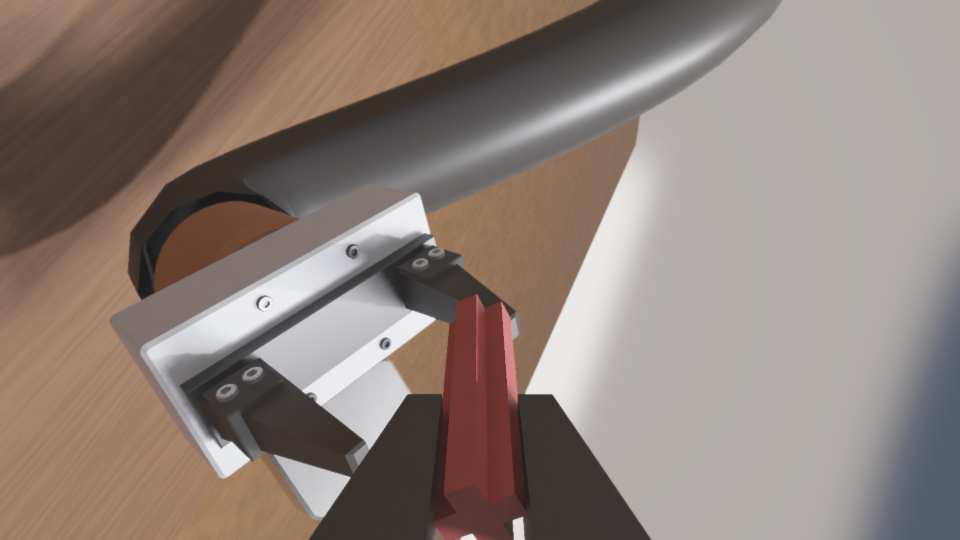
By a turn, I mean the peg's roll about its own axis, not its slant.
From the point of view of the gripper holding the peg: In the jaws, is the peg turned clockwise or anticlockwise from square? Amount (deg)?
Anticlockwise, 26°
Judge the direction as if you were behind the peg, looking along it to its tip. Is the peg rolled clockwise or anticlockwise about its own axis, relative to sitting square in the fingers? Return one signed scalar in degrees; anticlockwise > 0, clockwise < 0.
+26
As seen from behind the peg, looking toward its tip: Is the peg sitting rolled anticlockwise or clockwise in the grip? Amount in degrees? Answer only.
Anticlockwise, 26°
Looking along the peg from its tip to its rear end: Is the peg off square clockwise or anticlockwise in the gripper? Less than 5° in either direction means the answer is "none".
Clockwise
